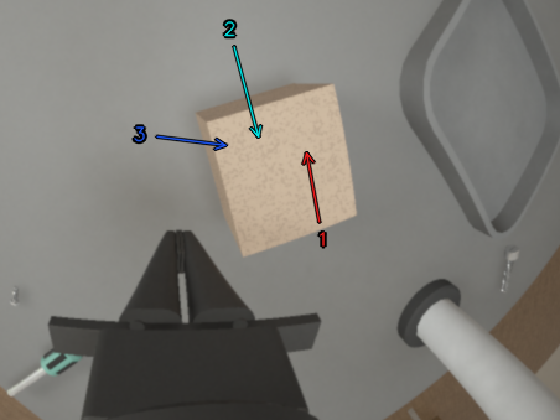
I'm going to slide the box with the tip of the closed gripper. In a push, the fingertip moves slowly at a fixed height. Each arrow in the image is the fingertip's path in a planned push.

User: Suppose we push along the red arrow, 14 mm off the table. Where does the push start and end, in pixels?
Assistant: From (319, 222) to (306, 153)

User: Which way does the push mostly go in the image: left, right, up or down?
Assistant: up

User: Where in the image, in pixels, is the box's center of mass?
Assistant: (273, 160)

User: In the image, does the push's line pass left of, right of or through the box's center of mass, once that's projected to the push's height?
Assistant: Right of it

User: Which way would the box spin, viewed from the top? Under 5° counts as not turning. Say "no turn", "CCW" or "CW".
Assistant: CCW
